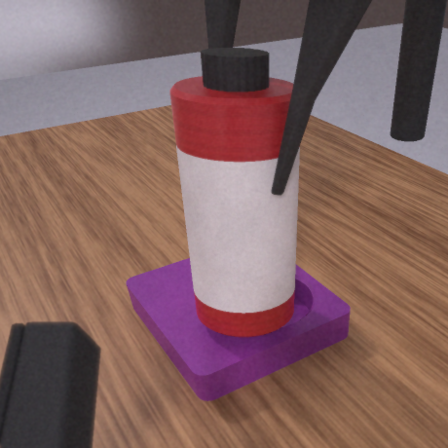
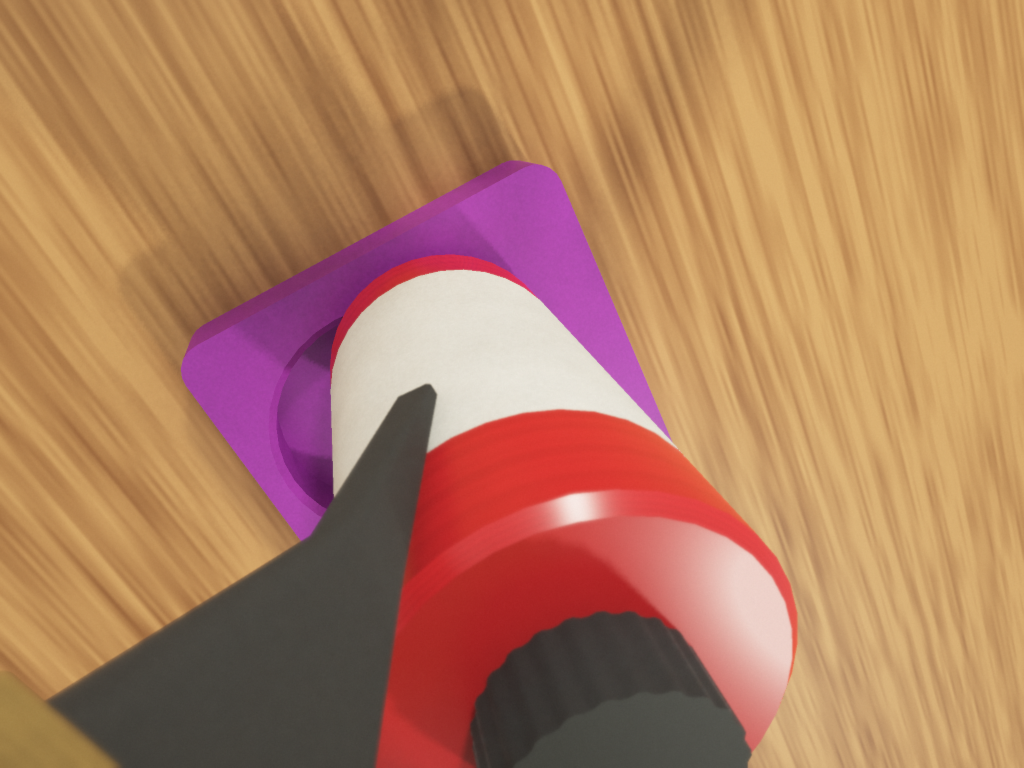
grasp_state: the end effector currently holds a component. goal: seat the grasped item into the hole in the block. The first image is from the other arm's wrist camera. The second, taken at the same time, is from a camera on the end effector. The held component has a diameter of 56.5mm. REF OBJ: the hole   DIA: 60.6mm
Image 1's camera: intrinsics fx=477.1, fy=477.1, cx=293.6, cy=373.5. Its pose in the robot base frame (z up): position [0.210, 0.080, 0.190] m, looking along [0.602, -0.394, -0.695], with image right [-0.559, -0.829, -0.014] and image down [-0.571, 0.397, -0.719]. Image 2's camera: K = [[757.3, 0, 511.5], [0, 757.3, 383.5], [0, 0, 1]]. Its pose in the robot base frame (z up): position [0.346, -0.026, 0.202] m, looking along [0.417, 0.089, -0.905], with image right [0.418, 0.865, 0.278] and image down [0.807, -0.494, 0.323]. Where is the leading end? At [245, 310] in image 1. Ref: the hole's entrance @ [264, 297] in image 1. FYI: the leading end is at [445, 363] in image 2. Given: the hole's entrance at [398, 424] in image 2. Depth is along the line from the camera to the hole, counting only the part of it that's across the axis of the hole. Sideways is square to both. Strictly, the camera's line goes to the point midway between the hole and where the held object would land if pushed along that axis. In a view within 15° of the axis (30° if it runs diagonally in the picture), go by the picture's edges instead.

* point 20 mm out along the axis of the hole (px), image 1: [262, 268]
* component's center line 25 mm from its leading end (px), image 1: [244, 272]
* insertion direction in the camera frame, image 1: [0.01, 0.72, 0.69]
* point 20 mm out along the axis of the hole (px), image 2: [410, 455]
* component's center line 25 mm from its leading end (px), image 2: [461, 402]
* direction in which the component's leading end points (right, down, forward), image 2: [-0.23, -0.38, 0.90]
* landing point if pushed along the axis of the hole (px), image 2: [442, 359]
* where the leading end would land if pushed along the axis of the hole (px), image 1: [246, 315]
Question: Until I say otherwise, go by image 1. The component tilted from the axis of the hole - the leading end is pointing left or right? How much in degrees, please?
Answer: left, 3°
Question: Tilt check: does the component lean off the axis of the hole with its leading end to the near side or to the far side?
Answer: near side
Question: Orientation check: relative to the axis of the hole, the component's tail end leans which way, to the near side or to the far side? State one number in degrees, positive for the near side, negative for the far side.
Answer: -3
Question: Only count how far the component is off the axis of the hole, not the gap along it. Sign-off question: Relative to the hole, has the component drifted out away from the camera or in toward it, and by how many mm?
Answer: In toward the camera, 17.0 mm
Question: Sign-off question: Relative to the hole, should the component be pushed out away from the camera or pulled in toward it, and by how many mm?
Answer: Out away from the camera, 17.0 mm
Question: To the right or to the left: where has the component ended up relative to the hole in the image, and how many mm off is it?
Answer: To the left, 11.6 mm
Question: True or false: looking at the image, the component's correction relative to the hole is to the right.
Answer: True
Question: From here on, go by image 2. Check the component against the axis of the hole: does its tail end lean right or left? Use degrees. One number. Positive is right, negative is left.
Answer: -4
